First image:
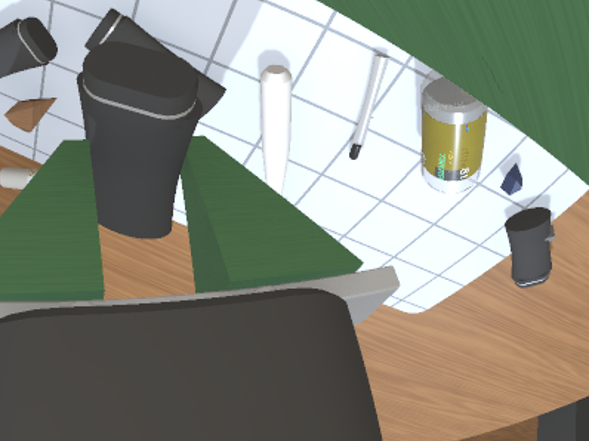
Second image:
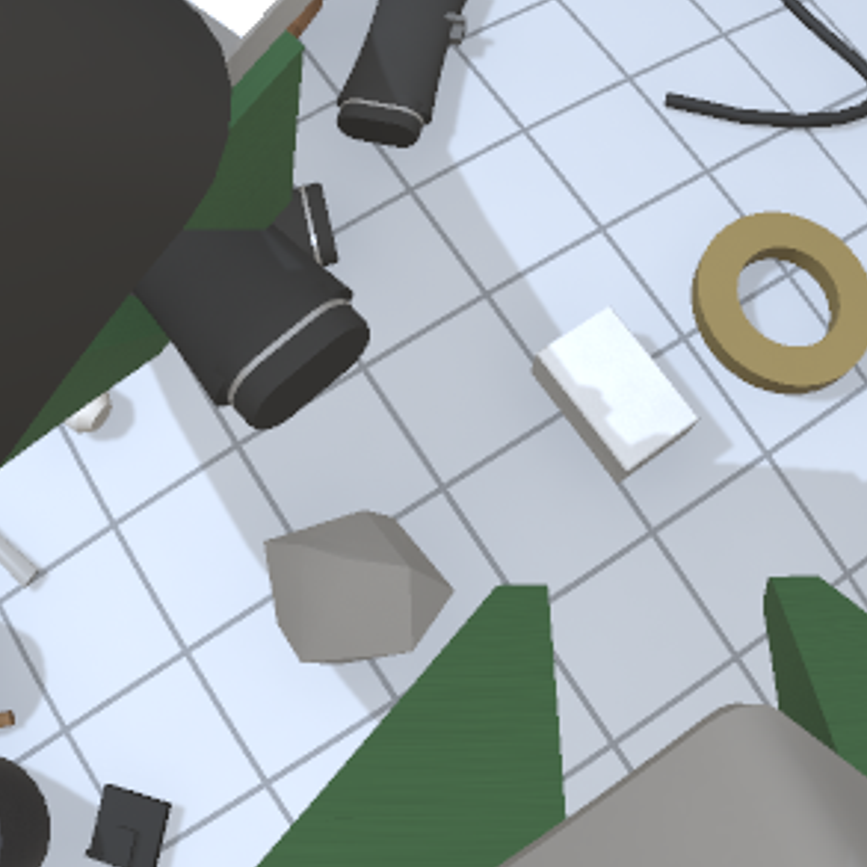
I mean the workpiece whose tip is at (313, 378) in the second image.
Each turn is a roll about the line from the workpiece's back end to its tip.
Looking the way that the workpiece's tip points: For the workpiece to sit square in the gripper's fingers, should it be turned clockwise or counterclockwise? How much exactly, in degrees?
25 deg clockwise
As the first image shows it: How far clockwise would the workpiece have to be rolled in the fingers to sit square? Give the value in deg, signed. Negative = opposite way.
-25
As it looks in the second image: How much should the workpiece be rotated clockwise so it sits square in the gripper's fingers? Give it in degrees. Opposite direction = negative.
-25
